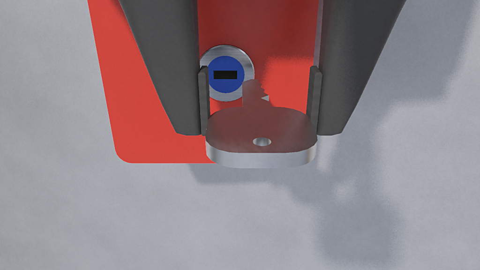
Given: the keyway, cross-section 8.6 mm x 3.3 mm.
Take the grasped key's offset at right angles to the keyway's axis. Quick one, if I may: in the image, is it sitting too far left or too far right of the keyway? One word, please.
right
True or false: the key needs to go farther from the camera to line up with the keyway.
True
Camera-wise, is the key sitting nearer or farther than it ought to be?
nearer
